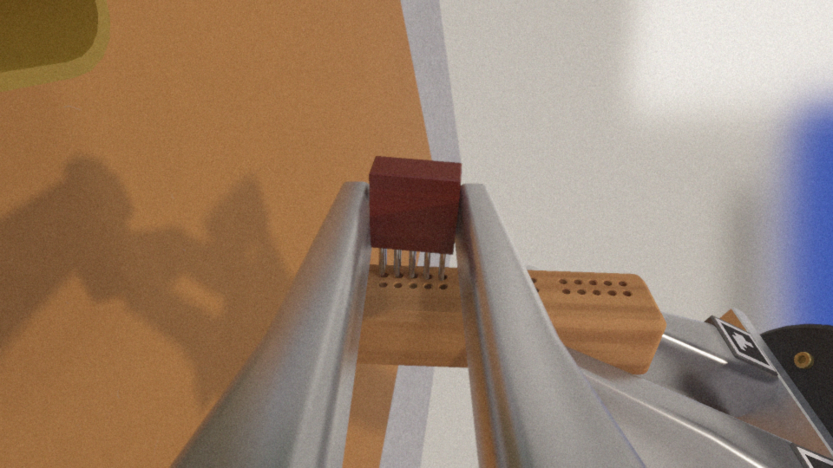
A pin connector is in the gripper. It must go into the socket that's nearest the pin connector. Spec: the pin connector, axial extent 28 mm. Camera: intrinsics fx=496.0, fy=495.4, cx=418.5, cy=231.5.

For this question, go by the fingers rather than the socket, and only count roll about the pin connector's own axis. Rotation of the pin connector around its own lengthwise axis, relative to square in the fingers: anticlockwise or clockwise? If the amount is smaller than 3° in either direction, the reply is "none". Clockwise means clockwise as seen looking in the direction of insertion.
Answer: clockwise
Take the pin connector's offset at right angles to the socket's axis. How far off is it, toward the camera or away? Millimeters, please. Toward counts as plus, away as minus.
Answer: -2 mm
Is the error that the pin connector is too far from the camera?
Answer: Yes
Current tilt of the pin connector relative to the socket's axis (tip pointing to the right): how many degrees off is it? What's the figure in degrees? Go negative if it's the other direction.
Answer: -1
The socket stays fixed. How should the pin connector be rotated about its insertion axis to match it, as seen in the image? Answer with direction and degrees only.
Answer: counterclockwise 3 degrees
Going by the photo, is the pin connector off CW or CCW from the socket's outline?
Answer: It's off 3° CW.
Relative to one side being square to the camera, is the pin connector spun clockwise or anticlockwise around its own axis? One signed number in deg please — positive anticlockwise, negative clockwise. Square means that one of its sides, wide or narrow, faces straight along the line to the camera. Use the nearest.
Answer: -4
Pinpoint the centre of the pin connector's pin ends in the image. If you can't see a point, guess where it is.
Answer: [411, 271]
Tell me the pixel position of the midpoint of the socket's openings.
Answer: [413, 280]
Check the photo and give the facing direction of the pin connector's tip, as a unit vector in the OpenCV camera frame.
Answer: [-0.04, 0.82, 0.58]
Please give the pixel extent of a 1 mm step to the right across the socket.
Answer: 4.2
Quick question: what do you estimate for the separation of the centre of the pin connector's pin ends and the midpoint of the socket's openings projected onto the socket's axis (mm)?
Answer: 1
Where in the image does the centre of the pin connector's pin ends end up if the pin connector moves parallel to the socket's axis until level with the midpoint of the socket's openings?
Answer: [411, 274]
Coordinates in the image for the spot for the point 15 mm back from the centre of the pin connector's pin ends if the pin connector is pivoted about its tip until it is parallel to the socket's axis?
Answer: [412, 218]
